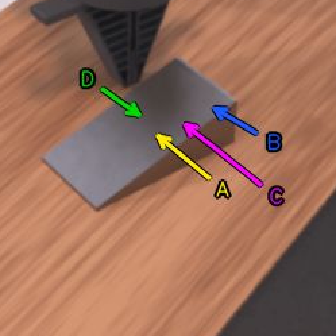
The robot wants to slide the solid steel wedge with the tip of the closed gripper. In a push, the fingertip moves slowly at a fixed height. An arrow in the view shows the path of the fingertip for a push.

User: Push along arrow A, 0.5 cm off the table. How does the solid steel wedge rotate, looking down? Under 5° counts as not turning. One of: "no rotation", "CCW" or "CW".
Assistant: no rotation
